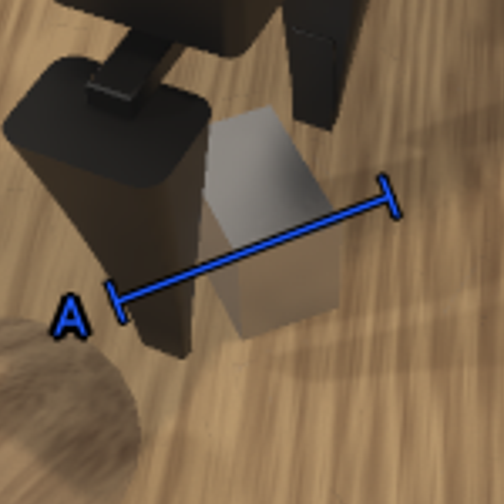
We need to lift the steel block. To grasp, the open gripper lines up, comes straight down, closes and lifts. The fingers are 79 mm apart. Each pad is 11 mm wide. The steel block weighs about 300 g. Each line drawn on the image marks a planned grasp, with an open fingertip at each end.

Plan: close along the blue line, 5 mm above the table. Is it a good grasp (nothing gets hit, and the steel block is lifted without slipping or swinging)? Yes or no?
Yes
